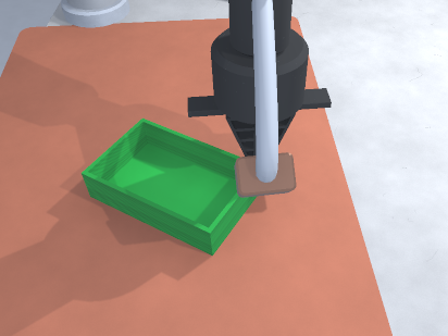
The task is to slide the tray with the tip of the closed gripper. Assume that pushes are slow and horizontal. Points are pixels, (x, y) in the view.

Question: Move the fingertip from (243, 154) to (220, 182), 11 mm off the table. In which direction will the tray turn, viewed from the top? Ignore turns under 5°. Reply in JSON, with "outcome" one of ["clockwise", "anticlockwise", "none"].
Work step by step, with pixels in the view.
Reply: In the view, it goes mostly down.
The center of mass is at (175, 185).
The push's line passes right of the center of mass.
Pushing down, right of the center of mass, turns it clockwise.
Answer: {"outcome": "clockwise"}
